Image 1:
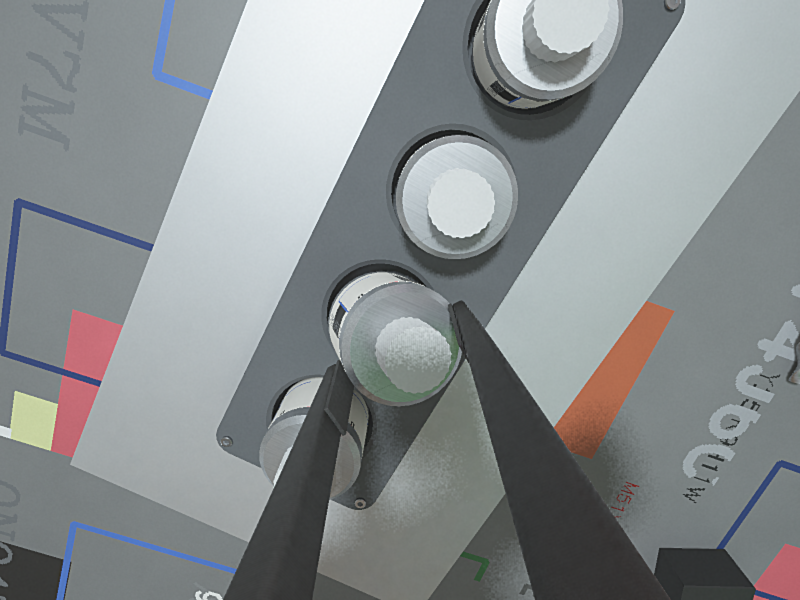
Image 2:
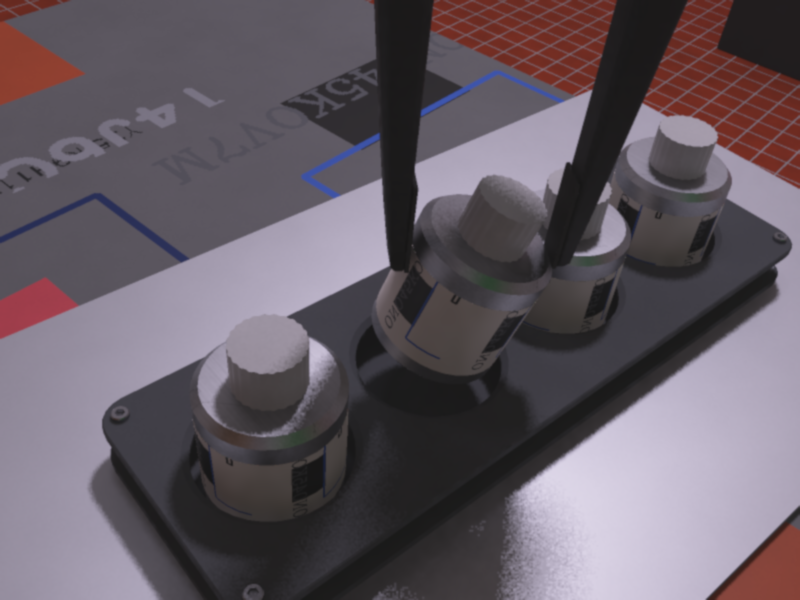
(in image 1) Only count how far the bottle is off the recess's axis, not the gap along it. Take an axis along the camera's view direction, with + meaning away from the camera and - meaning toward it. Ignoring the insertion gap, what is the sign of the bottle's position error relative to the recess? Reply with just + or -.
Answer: -

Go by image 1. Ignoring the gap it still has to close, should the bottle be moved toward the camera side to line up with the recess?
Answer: No

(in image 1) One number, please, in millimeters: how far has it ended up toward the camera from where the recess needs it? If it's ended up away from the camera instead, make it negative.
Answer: +0.9 mm

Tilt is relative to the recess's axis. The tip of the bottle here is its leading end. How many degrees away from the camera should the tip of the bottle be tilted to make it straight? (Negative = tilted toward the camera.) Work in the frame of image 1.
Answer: -10.8°

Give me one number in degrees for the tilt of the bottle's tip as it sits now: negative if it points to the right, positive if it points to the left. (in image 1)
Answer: +14.4°

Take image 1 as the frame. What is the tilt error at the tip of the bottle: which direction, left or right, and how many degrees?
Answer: Left, 14.4°

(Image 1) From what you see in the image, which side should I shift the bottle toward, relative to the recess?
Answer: The right

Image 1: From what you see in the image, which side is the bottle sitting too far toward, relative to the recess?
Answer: The left

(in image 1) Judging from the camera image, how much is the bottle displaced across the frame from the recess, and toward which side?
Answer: 0.8 mm toward the left
